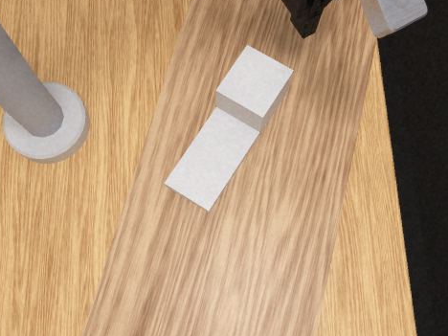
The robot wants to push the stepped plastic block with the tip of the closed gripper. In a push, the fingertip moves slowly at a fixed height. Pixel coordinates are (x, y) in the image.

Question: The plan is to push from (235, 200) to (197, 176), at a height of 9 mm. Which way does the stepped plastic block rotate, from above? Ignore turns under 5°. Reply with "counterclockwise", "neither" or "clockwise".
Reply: clockwise
